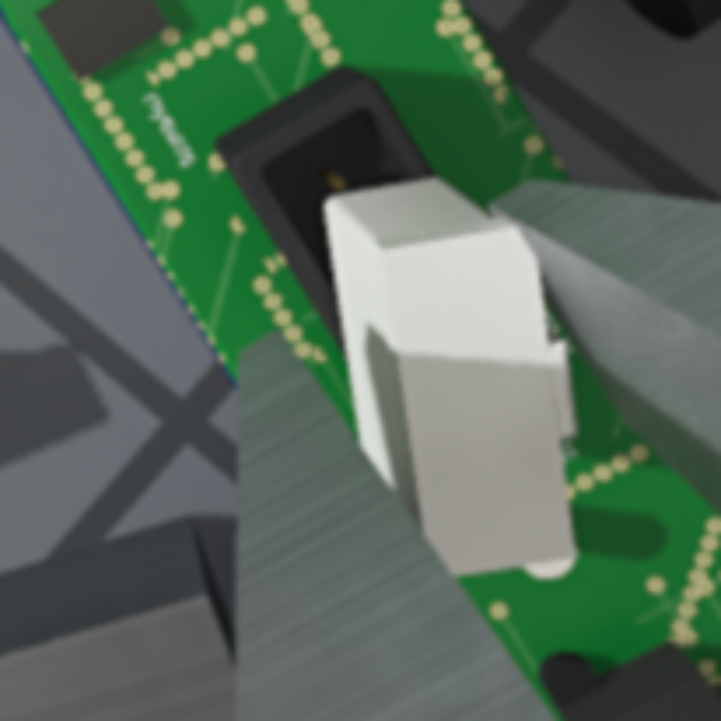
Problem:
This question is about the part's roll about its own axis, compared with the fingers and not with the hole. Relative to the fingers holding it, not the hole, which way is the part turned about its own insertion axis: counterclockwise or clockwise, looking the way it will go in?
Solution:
Clockwise
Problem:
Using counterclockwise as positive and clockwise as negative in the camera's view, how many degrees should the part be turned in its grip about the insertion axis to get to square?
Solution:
+23°
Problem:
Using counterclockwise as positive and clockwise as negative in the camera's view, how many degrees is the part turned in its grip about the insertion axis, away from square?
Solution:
-23°
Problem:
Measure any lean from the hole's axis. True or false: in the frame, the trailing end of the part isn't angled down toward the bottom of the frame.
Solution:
False
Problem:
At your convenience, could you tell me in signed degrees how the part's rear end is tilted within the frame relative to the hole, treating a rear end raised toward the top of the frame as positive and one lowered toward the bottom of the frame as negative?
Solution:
-2°
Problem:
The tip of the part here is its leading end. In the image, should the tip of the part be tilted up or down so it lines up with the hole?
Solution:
down
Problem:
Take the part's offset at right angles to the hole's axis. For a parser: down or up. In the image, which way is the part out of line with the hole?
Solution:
down
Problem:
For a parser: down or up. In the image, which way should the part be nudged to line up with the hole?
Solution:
up
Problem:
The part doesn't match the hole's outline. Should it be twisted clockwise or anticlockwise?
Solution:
anticlockwise
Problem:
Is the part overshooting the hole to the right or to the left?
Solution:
right
